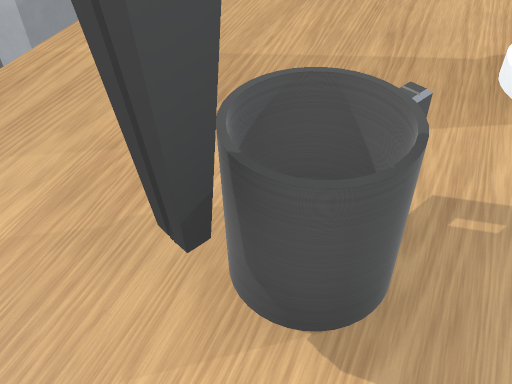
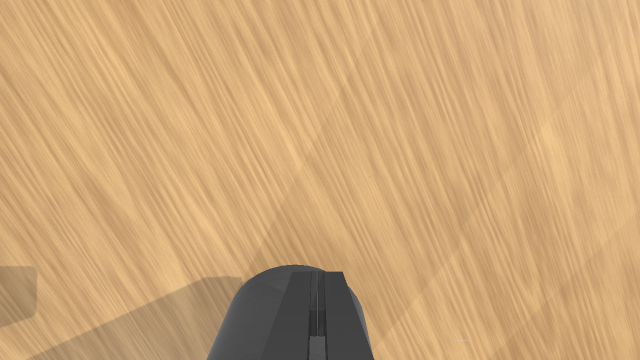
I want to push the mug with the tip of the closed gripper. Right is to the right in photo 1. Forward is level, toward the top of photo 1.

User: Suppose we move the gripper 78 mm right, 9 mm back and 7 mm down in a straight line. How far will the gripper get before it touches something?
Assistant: About 16 mm
